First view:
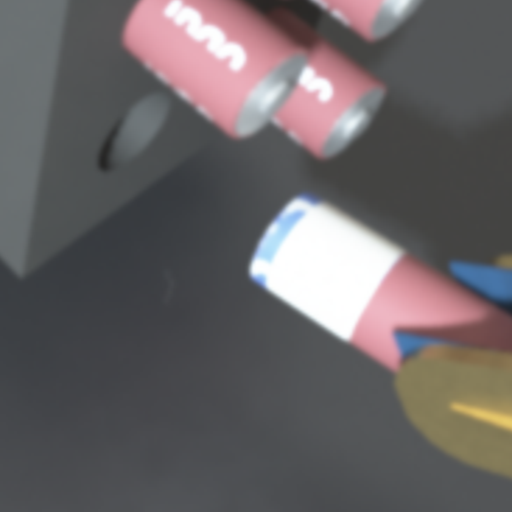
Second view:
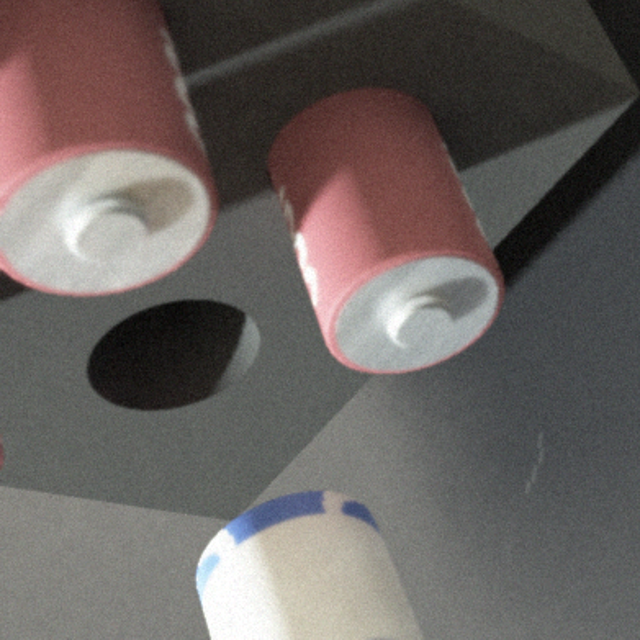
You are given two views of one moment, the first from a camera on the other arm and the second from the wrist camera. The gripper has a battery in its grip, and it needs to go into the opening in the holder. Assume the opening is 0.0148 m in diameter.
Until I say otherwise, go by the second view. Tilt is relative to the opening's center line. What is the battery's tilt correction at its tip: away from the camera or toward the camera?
The tip needs 8° toward the camera.

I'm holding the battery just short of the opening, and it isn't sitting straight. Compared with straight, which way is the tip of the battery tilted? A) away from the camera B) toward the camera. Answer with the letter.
A

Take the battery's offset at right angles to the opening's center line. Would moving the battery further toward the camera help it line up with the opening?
No

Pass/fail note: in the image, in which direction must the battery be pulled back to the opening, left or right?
Left

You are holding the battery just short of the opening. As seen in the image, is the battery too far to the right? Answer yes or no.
Yes

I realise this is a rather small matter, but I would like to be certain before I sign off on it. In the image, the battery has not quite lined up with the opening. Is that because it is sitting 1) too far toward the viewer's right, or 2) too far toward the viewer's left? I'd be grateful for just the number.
1

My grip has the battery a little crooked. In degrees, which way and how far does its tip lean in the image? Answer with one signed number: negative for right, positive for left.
2°
